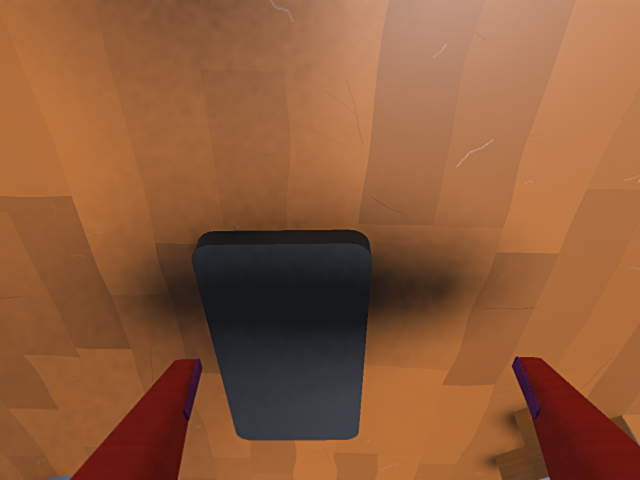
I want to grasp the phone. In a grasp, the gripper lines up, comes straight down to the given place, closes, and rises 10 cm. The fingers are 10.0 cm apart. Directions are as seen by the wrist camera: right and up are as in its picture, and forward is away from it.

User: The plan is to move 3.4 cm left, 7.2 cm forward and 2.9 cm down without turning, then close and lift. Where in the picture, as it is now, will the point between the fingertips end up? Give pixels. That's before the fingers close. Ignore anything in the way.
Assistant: [274, 380]

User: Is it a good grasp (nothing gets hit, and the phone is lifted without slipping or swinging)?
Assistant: Yes.

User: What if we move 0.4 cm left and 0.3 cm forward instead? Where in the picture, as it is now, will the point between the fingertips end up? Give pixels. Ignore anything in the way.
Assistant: [344, 359]

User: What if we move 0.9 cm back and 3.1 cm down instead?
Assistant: [359, 474]
